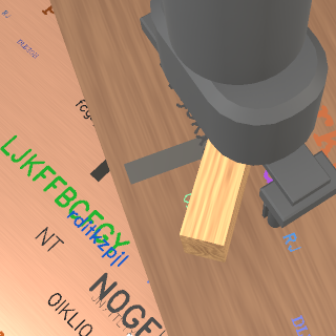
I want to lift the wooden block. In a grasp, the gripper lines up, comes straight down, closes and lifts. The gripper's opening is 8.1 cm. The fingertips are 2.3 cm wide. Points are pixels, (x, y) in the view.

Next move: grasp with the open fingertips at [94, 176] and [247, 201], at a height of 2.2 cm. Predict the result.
It's held firmly, and lifts cleanly.
